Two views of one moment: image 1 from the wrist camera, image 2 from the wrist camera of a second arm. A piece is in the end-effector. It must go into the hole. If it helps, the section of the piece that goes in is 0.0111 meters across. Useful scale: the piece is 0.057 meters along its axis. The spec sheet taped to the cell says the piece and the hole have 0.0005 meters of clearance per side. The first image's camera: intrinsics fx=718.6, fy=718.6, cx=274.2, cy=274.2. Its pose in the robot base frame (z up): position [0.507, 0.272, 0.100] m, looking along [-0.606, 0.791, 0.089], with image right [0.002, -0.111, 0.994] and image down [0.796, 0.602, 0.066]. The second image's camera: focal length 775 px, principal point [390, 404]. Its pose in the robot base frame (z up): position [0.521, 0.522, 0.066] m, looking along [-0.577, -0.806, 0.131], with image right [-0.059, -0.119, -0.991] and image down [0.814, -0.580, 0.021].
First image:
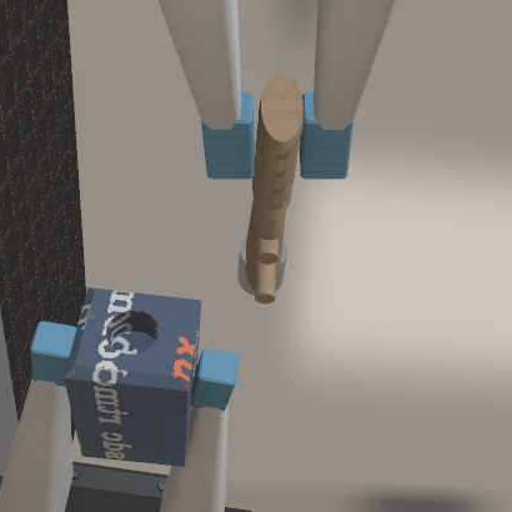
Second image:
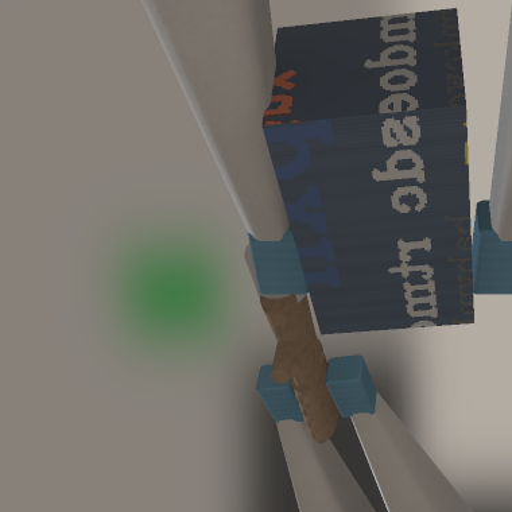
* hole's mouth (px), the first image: [132, 331]
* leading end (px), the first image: [260, 278]
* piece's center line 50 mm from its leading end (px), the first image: [278, 134]
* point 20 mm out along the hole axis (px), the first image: [128, 280]
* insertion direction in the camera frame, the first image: [-0.12, 0.60, 0.79]
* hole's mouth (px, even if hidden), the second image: [401, 286]
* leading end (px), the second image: [269, 248]
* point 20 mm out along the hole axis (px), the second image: [411, 353]
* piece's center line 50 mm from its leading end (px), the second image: [318, 400]
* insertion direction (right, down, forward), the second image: [-0.11, -0.58, -0.81]
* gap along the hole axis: 3 mm
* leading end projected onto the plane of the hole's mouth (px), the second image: [265, 236]
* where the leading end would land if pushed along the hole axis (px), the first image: [258, 285]
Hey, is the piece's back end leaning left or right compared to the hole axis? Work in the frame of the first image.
left
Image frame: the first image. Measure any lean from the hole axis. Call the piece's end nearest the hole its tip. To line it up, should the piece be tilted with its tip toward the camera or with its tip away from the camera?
Tilt it 4° with its tip toward the camera.
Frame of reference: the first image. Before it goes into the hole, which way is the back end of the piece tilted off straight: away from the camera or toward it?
The back end is tilted 4° toward the camera.
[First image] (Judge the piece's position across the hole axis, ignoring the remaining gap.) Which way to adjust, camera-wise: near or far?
Near.
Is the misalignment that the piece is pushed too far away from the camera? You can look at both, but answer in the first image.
Yes
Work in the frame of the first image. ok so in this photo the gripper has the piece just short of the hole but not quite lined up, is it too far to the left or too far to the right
too far to the right
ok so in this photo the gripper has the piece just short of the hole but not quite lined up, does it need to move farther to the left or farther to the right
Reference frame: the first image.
farther to the left
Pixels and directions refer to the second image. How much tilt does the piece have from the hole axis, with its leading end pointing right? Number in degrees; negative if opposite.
-1
